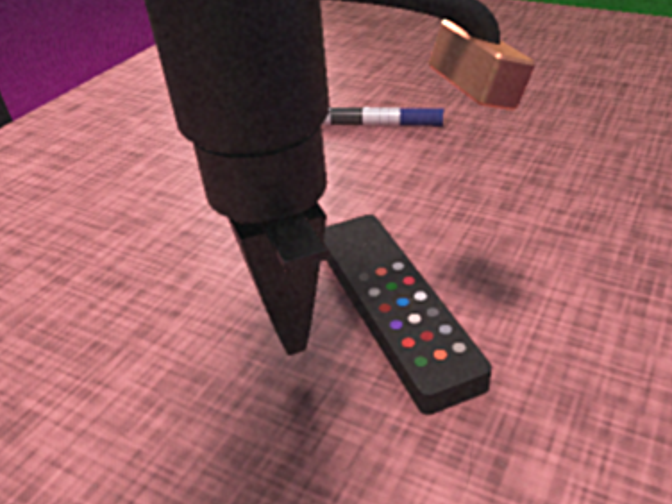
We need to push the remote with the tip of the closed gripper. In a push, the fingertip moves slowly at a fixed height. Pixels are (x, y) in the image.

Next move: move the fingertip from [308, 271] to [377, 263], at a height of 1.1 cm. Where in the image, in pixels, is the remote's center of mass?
[394, 300]

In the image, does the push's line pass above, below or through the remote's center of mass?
Above it

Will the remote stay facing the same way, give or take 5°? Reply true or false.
false
